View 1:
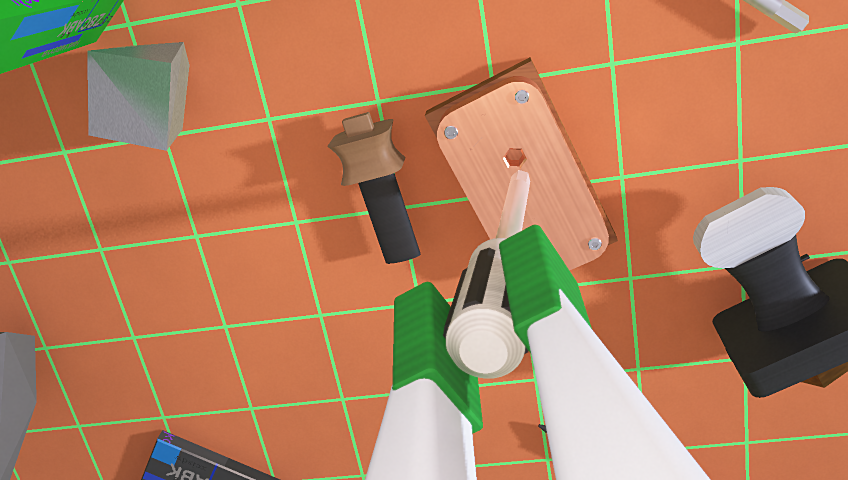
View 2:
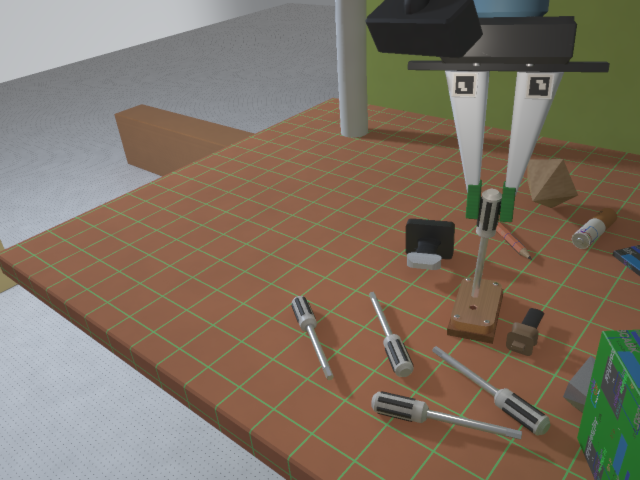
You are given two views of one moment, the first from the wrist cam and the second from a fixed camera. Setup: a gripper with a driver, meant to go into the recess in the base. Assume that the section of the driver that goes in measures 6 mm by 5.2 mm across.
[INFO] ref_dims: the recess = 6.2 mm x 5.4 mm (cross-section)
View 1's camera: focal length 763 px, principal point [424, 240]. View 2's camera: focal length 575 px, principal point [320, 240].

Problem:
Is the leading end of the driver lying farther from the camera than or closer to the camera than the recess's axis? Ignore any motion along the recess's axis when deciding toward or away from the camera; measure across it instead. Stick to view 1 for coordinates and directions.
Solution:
farther

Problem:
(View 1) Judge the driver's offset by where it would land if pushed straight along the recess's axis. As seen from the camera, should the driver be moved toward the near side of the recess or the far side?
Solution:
near

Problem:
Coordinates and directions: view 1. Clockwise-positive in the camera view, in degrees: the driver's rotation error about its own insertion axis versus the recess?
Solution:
12°

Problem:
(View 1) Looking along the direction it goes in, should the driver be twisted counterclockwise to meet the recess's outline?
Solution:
Yes.

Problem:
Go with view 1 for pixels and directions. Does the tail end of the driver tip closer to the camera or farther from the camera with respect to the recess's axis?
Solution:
closer

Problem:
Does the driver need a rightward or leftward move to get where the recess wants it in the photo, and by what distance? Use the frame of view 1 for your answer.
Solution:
Leftward, 1.3 mm

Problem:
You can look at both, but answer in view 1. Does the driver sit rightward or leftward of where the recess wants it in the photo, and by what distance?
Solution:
Rightward, 1.3 mm

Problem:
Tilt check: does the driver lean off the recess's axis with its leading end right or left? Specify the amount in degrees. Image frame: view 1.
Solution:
5 degrees right

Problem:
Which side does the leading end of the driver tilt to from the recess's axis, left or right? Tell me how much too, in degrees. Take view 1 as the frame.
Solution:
5 degrees right
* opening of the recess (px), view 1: [514, 158]
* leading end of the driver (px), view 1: [520, 178]
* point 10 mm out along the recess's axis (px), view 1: [515, 168]
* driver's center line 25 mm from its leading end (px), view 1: [514, 206]
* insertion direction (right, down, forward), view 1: [0.09, -0.40, 0.91]
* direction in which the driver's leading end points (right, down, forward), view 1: [0.18, -0.38, 0.91]
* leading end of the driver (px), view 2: [474, 295]
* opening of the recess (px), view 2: [473, 307]
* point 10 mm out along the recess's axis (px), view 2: [473, 297]
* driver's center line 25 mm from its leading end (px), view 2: [478, 273]
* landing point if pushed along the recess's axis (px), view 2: [474, 304]
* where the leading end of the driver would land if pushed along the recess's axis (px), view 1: [520, 169]

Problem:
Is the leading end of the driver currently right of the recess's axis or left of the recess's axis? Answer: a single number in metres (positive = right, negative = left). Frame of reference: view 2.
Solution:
0.0005

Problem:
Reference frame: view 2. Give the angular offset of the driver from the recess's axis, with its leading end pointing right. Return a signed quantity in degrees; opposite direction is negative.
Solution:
-4

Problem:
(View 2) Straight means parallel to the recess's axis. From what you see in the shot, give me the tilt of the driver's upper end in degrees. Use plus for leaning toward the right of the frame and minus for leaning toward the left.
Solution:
4°
